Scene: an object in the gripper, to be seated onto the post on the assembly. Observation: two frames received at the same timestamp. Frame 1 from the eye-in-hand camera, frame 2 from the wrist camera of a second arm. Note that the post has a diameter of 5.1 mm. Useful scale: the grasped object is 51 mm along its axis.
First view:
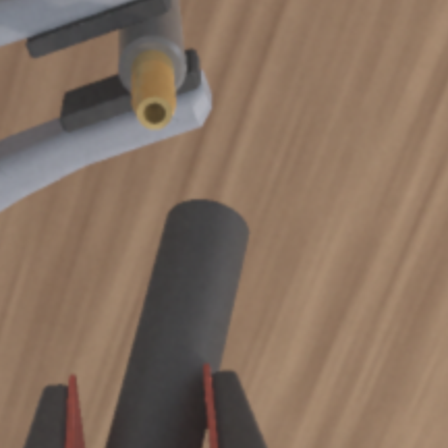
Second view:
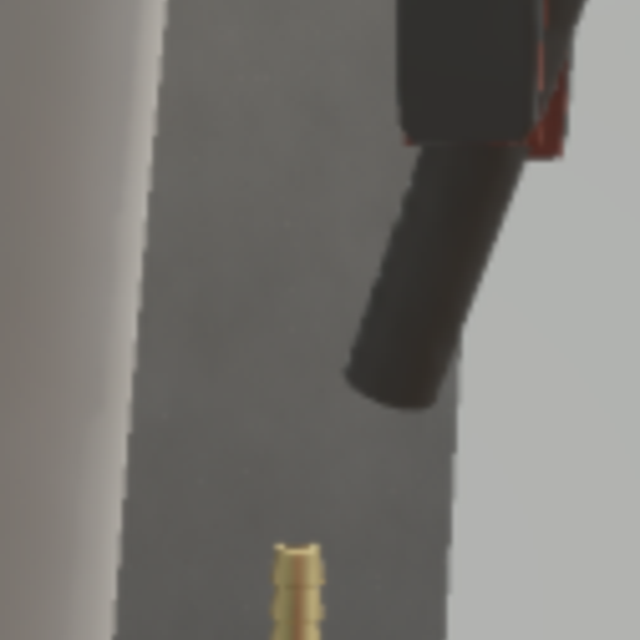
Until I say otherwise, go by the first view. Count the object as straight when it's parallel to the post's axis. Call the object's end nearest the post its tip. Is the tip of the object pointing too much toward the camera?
Yes
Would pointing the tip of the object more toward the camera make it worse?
Yes
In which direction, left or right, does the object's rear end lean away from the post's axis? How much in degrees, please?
15° left
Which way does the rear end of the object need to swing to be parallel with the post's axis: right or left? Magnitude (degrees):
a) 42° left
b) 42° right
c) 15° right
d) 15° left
c
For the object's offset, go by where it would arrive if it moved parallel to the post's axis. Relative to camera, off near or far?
Far
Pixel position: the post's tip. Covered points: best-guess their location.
(154,113)
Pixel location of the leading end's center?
(207,226)
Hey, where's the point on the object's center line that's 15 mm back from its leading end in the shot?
(180,336)
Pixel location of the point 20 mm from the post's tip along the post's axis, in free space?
(158,190)
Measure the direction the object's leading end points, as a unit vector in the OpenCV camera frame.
[0.17, -0.79, 0.59]
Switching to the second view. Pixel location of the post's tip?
(297,548)
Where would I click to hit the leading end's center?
(388,388)
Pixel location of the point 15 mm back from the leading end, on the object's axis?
(442,241)
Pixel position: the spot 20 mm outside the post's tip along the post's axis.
(303,333)
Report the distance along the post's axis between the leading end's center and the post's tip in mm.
15.0 mm
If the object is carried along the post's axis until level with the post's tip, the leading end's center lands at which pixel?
(383,547)
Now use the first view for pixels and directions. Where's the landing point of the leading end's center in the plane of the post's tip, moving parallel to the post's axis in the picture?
(201,167)
